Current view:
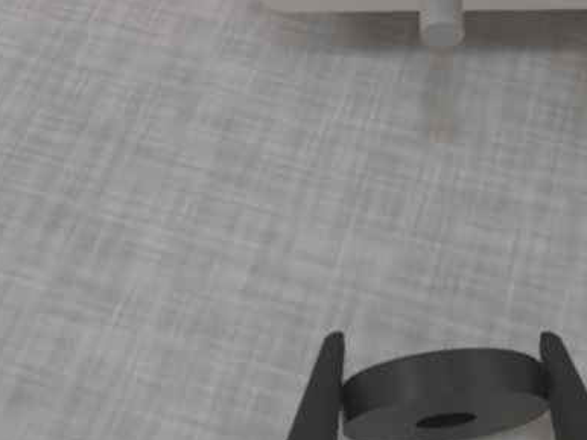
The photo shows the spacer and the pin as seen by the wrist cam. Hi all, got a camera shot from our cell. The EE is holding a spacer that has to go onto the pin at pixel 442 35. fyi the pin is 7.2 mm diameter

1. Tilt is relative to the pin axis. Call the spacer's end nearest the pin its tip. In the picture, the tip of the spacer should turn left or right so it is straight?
right
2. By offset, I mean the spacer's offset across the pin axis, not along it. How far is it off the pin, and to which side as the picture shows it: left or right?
2 mm to the left
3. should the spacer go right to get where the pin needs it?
yes
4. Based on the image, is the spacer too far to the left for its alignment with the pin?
Yes
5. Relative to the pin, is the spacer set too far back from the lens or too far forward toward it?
Too far back from the lens, 23 mm.
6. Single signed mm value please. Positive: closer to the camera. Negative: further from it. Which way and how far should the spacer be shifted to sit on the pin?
23
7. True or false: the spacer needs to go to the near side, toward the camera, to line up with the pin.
True
